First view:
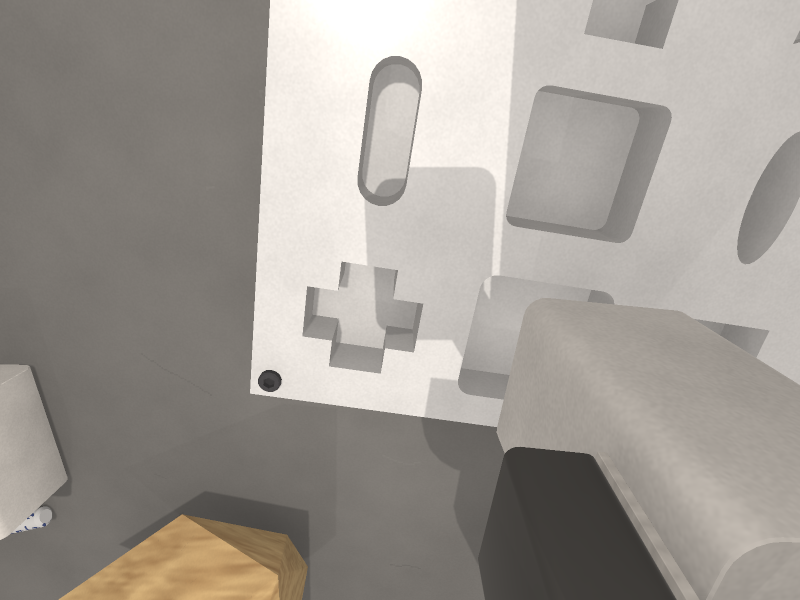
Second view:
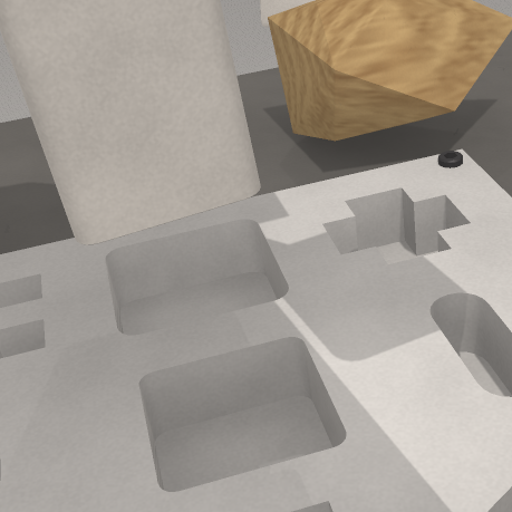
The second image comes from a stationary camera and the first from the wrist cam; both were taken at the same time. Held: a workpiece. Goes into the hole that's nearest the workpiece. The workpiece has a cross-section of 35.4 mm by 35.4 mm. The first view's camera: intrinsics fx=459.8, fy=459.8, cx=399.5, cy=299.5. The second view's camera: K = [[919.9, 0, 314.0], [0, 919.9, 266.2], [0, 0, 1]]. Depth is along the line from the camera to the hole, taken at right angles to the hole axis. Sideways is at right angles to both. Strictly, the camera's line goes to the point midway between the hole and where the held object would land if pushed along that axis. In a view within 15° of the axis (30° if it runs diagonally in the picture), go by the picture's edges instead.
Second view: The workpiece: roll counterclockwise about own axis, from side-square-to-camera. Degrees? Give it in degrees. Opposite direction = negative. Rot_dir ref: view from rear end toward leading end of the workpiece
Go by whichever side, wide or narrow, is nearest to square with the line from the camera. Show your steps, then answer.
Across its leading end, its midline runs from [68, 206] to [242, 156]
Square to the camera, that would run from [68, 204] to [243, 157]
So it's rolled about 3° counterclockwise
Final answer: 3
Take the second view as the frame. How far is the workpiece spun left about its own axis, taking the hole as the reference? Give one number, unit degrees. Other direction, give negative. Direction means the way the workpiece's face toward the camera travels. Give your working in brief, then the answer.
Across its leading end, its midline runs from [68, 206] to [242, 156]
Matched to the hole, that would run from [68, 205] to [243, 157]
So it's rolled about 2° right
Final answer: -2
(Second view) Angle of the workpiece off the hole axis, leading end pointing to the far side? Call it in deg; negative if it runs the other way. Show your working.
If it were straight, the workpiece would be seen about 64° from end-on
It's seen about 64° from end-on
Its rear end leans 64 - 64 = 0°
Final answer: 0
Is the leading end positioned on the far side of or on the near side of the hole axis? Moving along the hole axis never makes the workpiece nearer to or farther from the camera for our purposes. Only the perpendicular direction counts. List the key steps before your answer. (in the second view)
The second view: leading end at [156, 181], hole at [193, 272]
The first view: leading end at [589, 379], hole at [533, 345]
Let g be the gap along the axis, d the offset away from the second view's camera, and s the offset to the right in the second view
s ≈ -3.3 mm
In the second view it looks 19.1 mm out along the axis: 0.85 g + 0.53 d + 0.01 s = 19.1
In the first view it looks 6.3 mm across the axis (right is positive): -0.7 d - 0.71 s = 6.3
Solving: g = 26.0 mm, d = -5.7 mm
Final answer: near side
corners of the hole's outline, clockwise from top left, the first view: [483, 272], [619, 293], [577, 409], [455, 392]
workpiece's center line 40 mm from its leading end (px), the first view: [719, 536]
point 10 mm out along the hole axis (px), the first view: [544, 363]
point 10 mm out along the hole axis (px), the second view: [184, 233]
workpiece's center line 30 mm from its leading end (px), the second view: [114, 35]
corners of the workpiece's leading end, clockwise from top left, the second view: [60, 169], [222, 123], [266, 193], [77, 250]
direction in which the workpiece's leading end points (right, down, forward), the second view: [0.16, 0.82, 0.56]
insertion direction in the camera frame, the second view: [0.10, 0.83, 0.54]
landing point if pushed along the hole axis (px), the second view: [181, 289]
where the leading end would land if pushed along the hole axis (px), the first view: [551, 329]
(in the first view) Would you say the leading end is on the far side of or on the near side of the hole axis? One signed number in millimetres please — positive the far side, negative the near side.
-1.5
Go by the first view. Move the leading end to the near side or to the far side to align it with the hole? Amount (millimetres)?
far side, 1.5 mm
